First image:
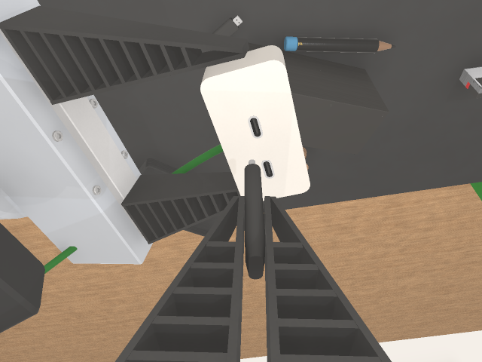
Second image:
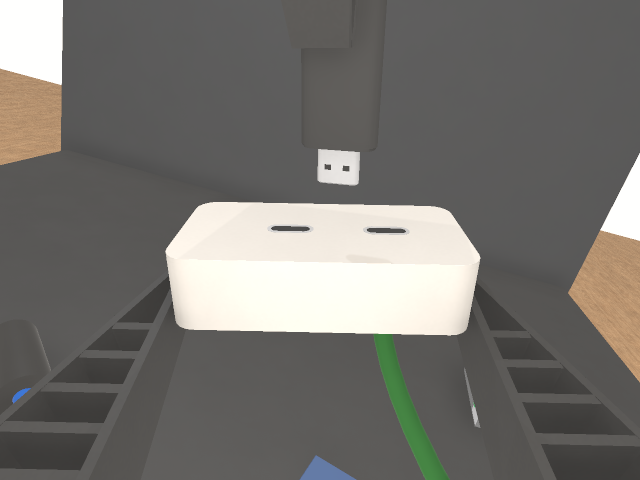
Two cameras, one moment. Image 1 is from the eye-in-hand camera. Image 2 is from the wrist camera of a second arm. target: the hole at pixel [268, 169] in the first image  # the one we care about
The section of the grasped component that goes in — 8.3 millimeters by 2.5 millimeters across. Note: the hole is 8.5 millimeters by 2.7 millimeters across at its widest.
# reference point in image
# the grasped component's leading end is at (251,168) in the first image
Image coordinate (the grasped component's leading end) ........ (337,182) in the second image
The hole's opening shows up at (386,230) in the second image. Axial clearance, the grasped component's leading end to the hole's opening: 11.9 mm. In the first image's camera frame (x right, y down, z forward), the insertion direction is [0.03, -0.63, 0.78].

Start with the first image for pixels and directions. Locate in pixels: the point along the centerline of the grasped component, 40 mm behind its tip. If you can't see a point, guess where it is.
(255,250)
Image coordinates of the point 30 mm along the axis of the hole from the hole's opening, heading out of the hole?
(271,220)
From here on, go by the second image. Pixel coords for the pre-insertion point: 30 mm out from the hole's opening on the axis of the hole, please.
(398,85)
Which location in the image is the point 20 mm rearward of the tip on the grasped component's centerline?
(341,75)
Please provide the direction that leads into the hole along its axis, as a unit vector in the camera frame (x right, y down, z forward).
[-0.02, 0.91, 0.42]
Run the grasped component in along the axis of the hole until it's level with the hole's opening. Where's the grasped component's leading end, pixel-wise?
(336,237)
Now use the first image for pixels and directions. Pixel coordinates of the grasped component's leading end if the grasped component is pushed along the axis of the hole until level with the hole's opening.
(252,150)
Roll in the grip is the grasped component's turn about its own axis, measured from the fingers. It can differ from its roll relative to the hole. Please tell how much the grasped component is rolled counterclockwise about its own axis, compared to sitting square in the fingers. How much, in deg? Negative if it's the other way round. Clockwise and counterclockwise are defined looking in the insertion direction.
0
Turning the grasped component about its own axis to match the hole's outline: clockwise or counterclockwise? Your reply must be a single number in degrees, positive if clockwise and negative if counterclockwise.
-15
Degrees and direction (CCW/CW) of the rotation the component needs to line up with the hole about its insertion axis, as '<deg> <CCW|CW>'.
15 CCW
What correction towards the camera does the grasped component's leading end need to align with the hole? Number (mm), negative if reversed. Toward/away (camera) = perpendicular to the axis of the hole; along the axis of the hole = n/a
-9.8
